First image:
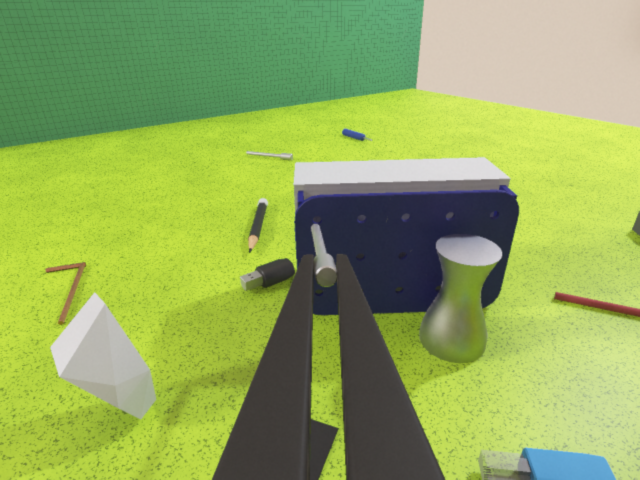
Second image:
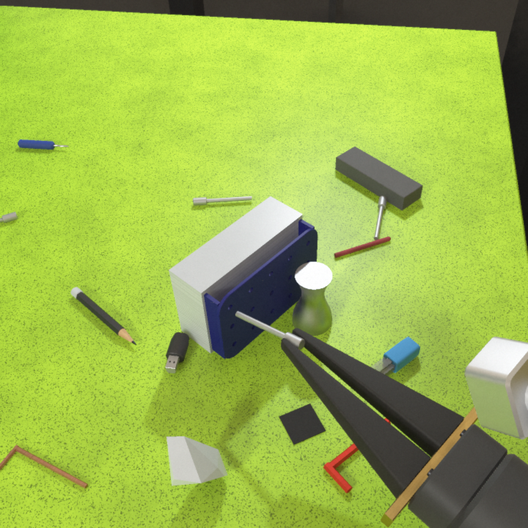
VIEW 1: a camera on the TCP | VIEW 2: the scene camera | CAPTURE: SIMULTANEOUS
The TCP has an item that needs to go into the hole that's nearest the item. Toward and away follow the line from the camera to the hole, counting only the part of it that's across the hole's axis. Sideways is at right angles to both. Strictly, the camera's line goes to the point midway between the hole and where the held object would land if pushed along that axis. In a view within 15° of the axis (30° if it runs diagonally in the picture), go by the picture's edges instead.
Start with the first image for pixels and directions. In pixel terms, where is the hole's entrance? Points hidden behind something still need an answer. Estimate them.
[317, 220]
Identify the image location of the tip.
[315, 227]
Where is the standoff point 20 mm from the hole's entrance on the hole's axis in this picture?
[318, 239]
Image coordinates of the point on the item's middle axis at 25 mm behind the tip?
[319, 244]
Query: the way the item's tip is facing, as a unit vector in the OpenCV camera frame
[-0.08, -0.31, 0.95]
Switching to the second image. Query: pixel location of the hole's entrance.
[230, 307]
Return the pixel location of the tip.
[237, 313]
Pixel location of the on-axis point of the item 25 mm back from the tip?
[262, 326]
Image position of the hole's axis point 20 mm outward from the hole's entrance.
[249, 321]
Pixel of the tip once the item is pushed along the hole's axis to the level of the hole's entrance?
[229, 307]
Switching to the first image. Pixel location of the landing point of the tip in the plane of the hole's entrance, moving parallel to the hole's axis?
[315, 220]
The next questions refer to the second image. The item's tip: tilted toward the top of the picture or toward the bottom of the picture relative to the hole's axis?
down
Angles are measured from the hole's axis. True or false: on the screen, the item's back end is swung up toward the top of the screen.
True
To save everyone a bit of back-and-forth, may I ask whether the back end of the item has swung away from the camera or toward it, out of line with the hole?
Toward
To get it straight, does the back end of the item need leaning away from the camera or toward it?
Away from the camera
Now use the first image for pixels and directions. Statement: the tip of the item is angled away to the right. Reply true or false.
false
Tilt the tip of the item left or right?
Right
